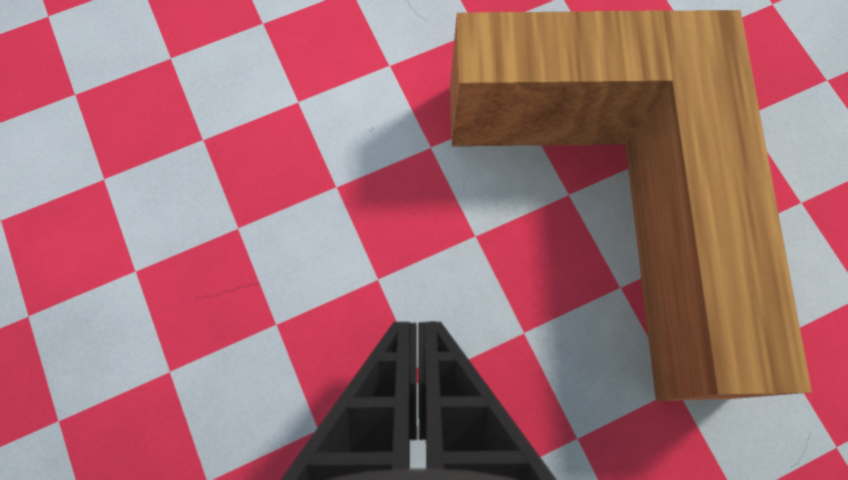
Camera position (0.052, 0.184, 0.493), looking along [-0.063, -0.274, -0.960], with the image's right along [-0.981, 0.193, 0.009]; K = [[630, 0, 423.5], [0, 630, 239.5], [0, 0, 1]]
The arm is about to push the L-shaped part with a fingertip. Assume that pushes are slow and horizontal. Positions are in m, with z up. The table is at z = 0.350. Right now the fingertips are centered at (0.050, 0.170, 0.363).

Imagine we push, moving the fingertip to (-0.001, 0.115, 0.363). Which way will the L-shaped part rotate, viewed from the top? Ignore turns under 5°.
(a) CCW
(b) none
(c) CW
c
